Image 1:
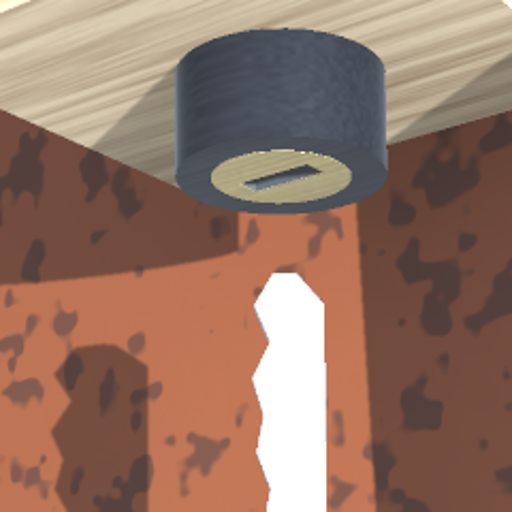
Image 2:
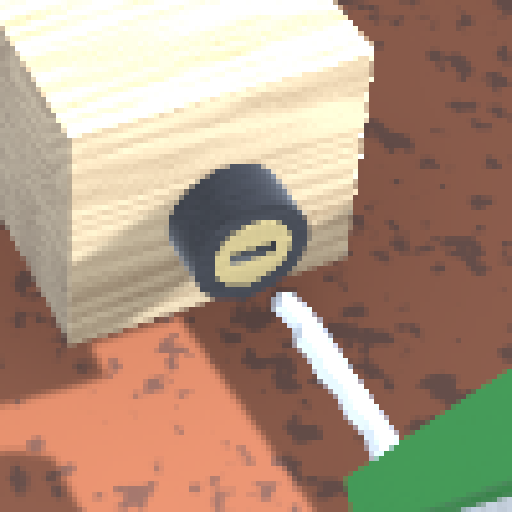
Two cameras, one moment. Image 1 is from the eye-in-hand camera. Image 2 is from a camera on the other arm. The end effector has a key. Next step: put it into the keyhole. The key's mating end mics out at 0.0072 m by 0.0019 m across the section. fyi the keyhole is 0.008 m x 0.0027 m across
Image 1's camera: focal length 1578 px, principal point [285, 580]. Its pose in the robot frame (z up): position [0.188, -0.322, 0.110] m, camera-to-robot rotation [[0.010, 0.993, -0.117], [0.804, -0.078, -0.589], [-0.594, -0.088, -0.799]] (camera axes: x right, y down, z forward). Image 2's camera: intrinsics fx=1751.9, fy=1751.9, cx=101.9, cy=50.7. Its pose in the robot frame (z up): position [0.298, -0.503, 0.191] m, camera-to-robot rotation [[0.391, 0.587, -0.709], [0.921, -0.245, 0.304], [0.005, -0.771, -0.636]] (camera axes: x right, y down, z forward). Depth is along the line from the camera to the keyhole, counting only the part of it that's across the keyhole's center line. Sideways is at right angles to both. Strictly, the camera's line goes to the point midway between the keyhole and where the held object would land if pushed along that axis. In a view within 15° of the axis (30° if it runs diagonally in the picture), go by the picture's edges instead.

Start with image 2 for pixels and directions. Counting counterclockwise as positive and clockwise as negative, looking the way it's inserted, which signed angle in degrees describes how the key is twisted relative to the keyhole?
-36°
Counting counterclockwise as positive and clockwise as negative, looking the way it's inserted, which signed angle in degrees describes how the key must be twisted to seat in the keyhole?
36°
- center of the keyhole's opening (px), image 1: [281, 177]
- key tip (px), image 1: [284, 276]
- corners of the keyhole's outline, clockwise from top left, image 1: [239, 183], [307, 163], [323, 172], [256, 191]
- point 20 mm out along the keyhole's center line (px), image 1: [283, 385]
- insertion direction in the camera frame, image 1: [-0.01, -0.99, 0.12]
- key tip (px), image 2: [281, 296]
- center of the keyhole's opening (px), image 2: [252, 253]
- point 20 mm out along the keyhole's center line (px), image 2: [314, 344]
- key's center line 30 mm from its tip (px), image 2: [381, 444]
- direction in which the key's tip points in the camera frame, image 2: [-0.39, -0.59, 0.71]
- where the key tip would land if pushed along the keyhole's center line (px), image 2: [253, 254]
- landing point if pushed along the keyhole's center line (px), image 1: [283, 178]
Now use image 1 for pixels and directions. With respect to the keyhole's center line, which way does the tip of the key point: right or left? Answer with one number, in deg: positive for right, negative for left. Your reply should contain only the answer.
0
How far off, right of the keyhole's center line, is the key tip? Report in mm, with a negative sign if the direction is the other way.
0.2
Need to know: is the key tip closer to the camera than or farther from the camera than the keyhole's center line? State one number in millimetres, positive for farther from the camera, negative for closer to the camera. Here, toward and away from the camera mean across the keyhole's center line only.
0.2
